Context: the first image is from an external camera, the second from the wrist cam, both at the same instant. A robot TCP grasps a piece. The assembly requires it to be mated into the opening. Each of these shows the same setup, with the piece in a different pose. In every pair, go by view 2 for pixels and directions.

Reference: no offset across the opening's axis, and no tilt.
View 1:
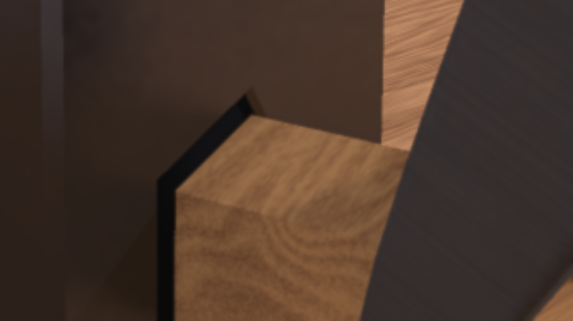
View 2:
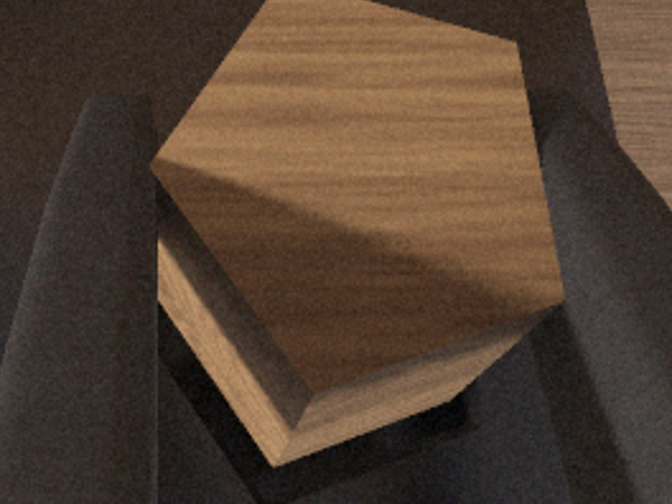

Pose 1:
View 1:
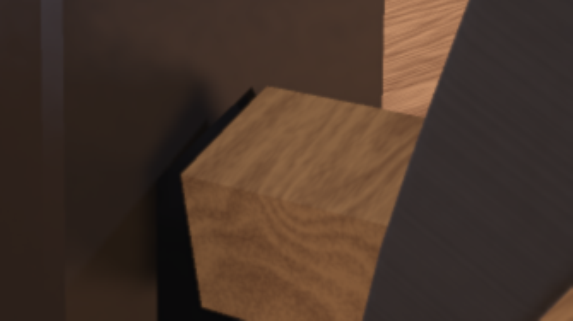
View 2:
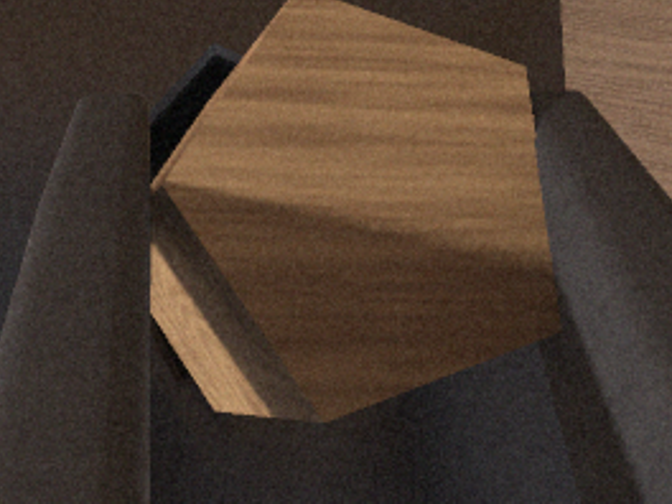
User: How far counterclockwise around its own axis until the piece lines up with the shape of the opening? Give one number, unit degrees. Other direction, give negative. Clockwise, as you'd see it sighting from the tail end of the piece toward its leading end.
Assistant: -7
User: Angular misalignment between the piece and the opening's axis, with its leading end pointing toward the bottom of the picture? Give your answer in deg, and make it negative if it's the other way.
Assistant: -5
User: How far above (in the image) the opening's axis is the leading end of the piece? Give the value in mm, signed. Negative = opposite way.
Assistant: -6
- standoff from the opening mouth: 6 mm

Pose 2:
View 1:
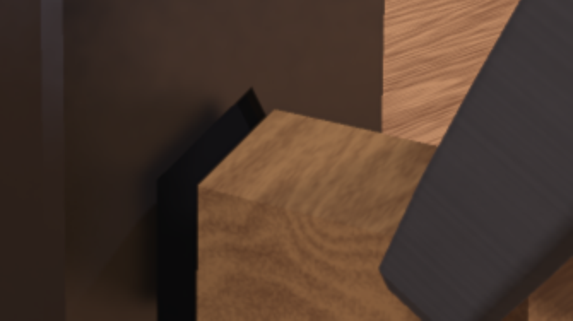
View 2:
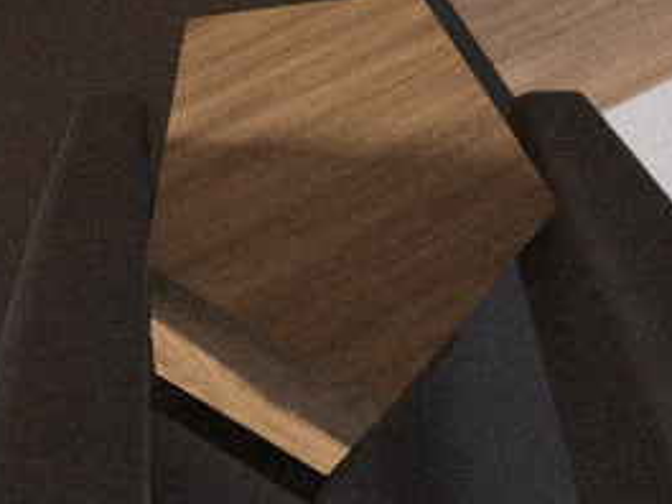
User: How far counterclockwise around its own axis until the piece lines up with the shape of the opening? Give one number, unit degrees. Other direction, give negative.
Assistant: 0
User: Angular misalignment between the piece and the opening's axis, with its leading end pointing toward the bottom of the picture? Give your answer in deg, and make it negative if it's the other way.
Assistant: 0
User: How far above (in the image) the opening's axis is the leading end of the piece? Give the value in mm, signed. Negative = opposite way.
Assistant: -2
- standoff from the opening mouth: 5 mm

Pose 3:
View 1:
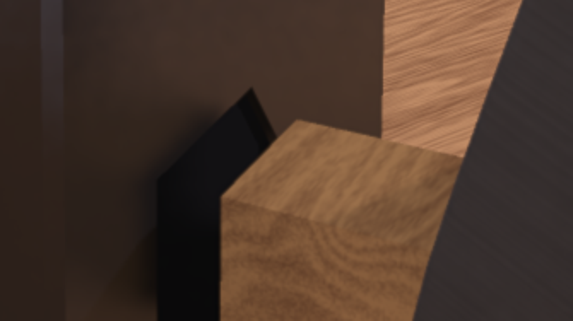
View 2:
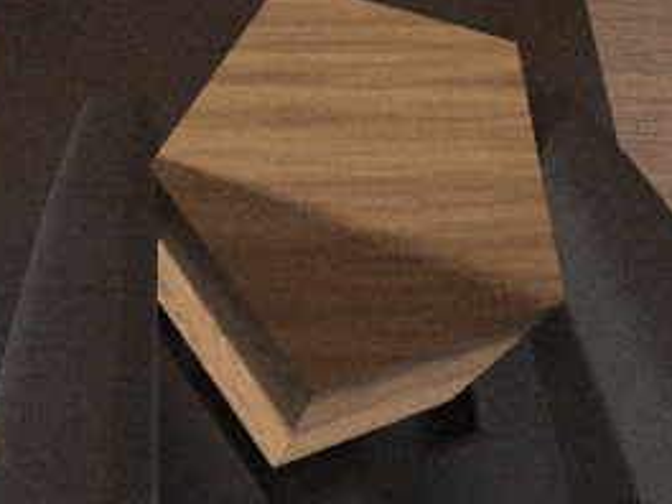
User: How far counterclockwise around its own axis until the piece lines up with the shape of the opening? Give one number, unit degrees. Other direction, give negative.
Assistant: 0
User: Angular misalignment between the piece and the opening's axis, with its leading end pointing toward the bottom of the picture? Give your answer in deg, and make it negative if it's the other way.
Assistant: 0
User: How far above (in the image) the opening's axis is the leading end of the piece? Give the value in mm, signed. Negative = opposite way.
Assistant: 0
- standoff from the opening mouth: 7 mm

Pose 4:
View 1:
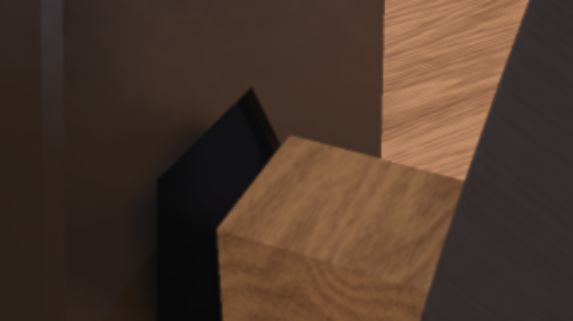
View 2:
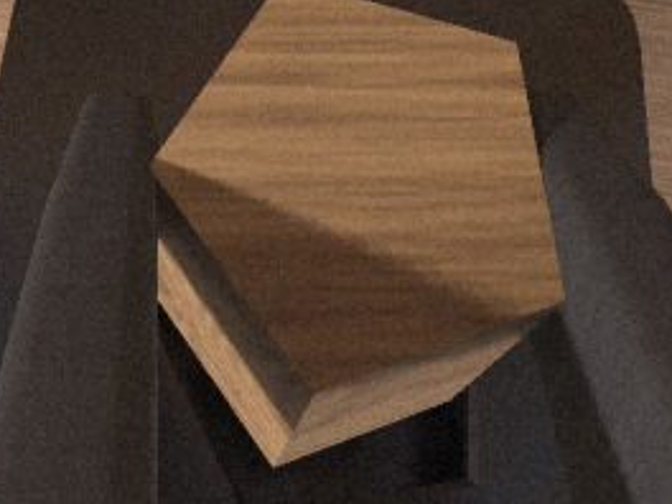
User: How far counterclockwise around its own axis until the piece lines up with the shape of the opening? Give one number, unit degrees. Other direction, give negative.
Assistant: -8
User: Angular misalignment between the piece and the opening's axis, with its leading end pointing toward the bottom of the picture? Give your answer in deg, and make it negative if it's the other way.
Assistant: 1
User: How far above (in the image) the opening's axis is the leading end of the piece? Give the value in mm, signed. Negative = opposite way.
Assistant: 3
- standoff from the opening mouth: 7 mm
